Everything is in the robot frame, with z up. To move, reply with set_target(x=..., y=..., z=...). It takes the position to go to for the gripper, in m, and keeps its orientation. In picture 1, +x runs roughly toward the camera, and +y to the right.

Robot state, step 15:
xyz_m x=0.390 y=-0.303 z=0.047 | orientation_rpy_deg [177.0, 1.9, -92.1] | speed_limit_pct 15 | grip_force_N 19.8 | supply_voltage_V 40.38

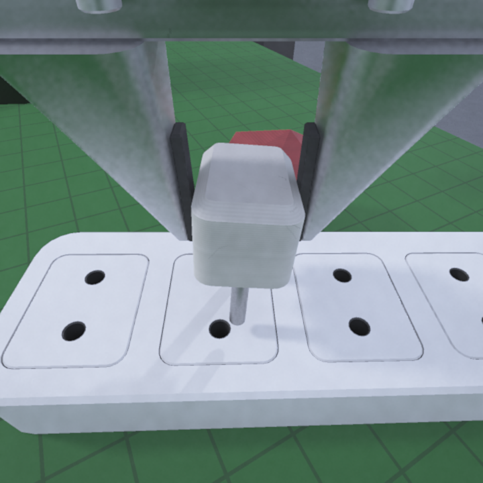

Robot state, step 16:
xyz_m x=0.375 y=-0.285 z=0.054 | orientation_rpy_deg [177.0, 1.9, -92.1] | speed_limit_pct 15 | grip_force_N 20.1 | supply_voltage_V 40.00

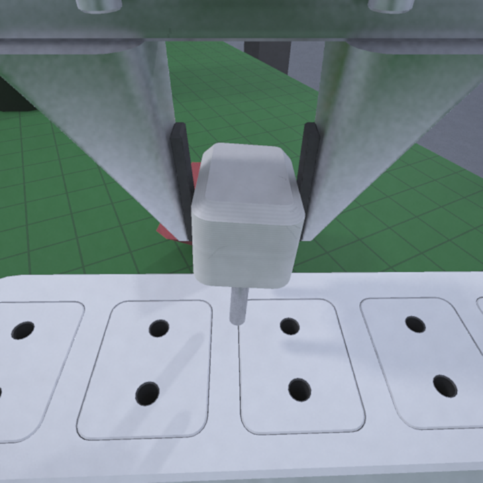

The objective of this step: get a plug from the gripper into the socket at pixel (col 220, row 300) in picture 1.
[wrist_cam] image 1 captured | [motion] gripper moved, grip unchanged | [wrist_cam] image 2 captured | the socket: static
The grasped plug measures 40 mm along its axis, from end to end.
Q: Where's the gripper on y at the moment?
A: -0.285 m

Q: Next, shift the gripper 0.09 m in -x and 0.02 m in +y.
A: set_target(x=0.285, y=-0.265, z=0.054)
